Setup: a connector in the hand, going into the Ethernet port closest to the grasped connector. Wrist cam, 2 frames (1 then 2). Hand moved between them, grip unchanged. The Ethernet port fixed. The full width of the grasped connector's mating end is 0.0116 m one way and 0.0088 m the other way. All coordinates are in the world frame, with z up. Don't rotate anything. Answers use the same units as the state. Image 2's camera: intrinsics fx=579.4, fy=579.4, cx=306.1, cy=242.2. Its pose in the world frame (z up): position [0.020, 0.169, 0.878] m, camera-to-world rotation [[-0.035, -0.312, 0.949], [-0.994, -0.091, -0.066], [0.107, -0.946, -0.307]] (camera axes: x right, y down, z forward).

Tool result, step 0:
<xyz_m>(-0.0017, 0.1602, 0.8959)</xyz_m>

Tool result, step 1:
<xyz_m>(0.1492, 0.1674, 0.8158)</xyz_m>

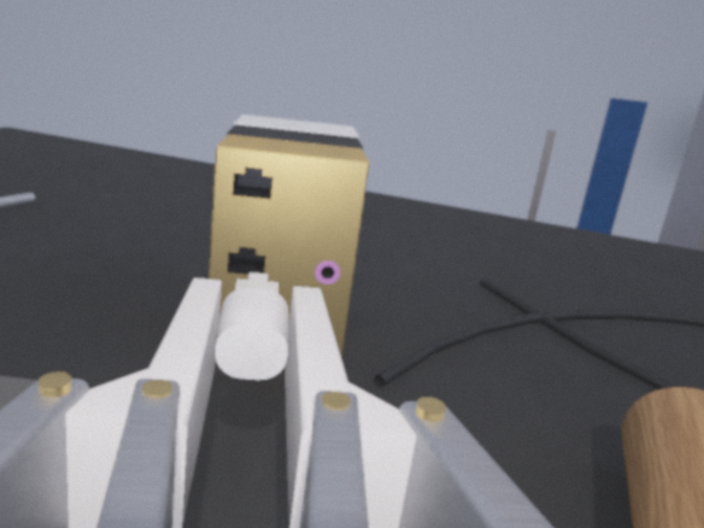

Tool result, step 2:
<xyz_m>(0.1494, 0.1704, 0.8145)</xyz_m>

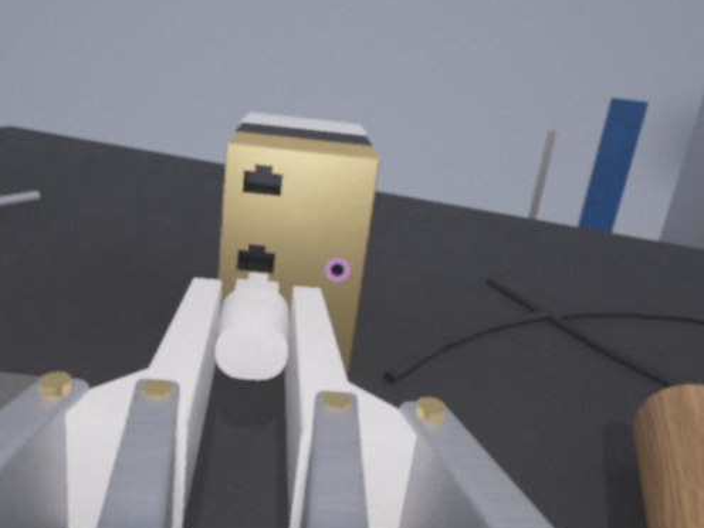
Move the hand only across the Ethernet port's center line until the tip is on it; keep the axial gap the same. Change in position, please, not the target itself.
(0.0001, 0.0023, 0.0001)
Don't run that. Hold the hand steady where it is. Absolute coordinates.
(0.1494, 0.1704, 0.8145)
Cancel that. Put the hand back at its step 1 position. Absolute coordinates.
(0.1492, 0.1674, 0.8158)
